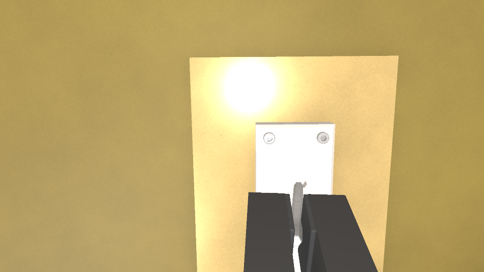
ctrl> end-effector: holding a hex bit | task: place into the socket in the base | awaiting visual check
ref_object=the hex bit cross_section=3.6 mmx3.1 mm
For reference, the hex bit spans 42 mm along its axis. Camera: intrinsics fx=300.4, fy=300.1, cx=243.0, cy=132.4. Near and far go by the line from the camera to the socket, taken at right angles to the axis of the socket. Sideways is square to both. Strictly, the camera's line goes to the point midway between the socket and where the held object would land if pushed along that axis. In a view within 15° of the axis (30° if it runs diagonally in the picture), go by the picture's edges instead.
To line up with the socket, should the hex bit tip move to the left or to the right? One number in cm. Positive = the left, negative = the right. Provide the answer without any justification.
-0.2
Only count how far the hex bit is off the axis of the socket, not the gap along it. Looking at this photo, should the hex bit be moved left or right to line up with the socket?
It should be moved right.
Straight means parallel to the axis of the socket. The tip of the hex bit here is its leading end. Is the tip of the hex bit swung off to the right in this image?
Yes.
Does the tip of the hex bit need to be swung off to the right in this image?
No.
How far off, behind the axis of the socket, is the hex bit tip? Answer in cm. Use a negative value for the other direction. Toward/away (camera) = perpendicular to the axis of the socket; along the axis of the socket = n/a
-0.5
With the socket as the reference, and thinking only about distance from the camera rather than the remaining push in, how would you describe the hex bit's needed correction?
Further from the camera
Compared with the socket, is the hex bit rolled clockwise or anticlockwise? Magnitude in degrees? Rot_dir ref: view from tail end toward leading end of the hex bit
Hard to tell from this view: probably between 11° clockwise and 19° anticlockwise. I'd look again from closer, or from another side.
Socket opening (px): [302, 184]
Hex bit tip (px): [298, 185]
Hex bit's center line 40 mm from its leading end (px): [295, 237]
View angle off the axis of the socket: 22°
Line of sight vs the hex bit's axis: 20°
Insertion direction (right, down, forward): [0.01, -0.16, 0.99]
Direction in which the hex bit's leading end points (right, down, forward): [0.20, -0.18, 0.96]
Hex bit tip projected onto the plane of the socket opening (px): [293, 177]
